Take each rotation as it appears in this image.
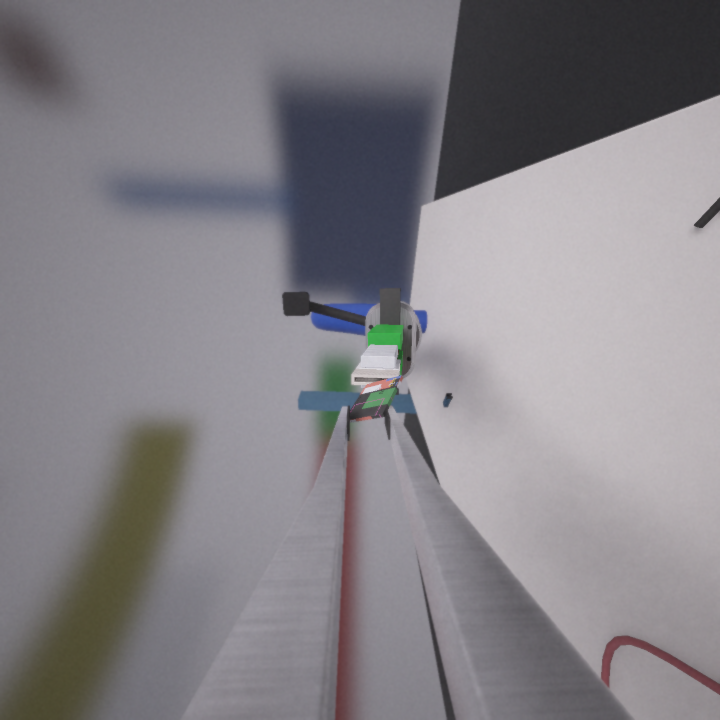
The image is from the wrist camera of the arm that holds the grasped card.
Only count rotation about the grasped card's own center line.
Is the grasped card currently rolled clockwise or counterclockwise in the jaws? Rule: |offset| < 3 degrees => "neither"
counterclockwise
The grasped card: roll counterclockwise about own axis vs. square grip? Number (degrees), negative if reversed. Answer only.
31
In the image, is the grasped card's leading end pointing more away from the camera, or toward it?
away
